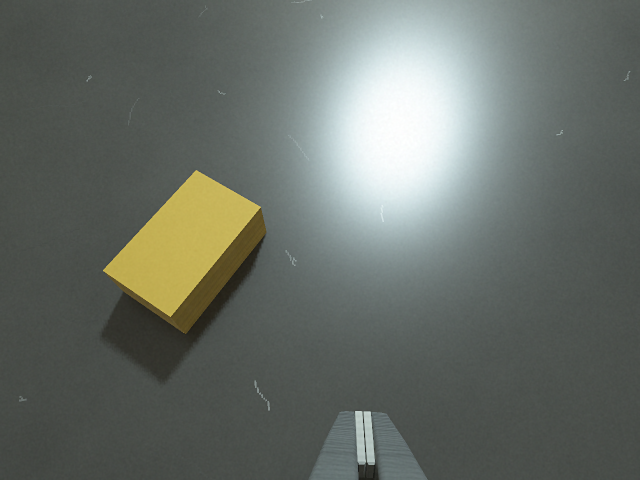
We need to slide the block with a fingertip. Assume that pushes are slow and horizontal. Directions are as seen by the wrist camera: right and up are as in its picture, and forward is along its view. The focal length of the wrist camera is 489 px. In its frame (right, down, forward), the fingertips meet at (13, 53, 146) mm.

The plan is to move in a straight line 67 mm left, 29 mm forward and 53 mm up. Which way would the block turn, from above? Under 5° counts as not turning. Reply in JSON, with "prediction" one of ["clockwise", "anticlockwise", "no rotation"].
{"prediction": "clockwise"}

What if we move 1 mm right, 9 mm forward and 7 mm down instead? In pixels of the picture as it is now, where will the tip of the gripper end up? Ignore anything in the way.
(363, 430)

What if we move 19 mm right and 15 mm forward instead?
(415, 401)
